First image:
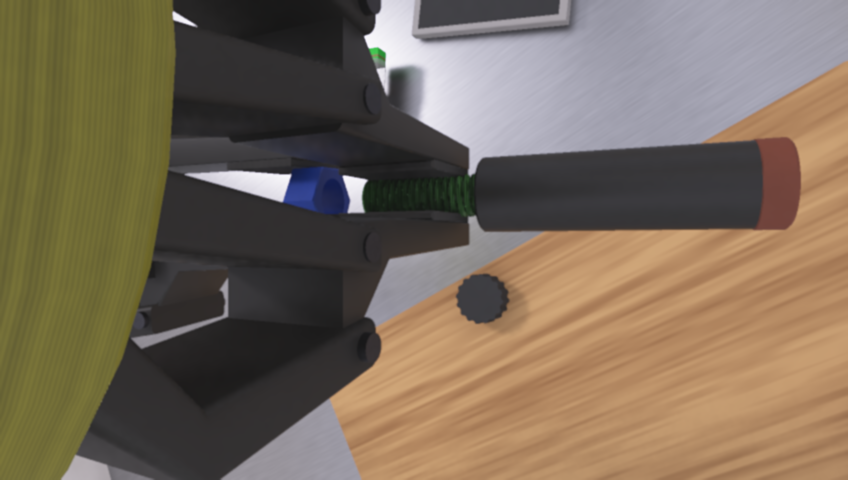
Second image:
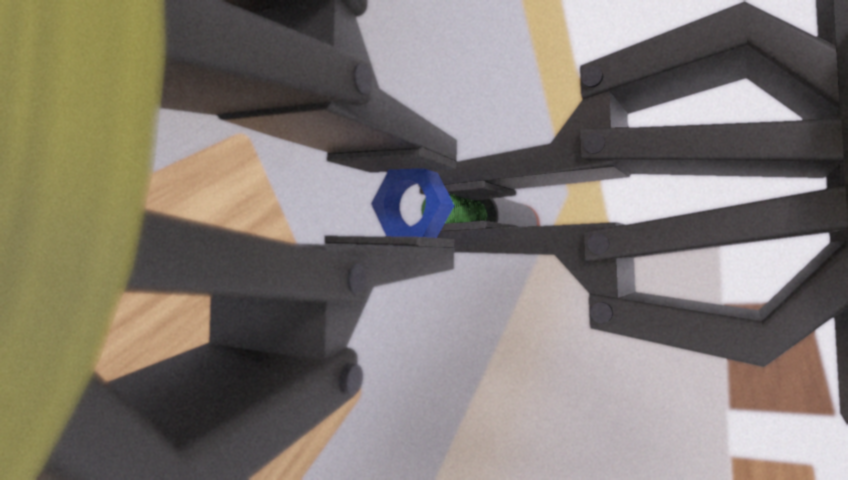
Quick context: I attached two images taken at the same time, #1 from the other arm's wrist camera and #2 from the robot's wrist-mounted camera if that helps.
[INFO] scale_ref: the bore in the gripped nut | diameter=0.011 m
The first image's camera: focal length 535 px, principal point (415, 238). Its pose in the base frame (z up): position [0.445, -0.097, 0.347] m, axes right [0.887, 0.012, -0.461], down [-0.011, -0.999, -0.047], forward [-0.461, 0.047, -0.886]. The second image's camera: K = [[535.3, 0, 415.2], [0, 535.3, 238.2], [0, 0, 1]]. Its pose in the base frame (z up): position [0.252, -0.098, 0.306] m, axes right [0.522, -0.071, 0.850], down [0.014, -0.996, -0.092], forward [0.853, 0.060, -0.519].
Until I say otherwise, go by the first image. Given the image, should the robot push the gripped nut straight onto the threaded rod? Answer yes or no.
Yes. It's lined up and straight, so push it straight on.
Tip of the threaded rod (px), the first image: (370, 199)
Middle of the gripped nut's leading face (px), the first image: (333, 200)
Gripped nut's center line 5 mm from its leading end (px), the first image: (316, 201)
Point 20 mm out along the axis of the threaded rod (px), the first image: (300, 201)
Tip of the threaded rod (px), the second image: (436, 209)
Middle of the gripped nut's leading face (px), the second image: (420, 206)
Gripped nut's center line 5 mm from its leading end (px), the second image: (411, 204)
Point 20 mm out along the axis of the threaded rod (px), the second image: (402, 202)
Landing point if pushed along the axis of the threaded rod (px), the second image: (436, 209)
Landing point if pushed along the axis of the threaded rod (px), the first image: (370, 199)
